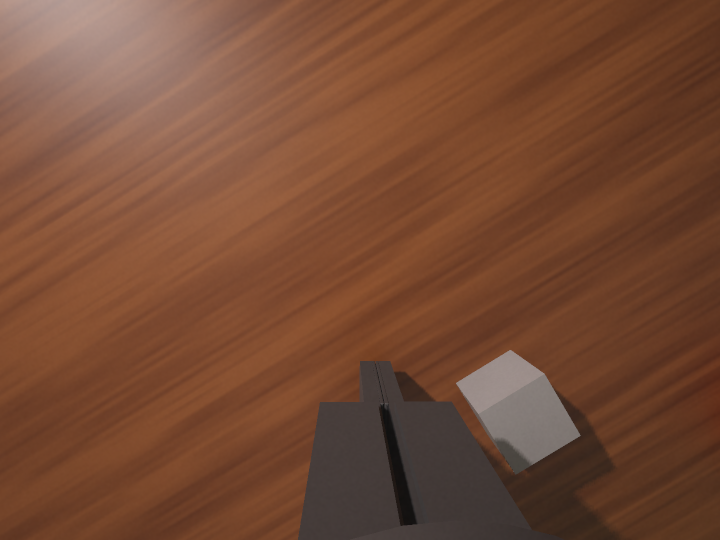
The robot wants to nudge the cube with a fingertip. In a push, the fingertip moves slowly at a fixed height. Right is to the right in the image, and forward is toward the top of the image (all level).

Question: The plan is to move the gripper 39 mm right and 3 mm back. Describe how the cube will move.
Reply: It slides, and turns clockwise by about 10° (seen from above).

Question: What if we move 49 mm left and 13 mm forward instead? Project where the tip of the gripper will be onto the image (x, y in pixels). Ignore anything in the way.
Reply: [229, 355]
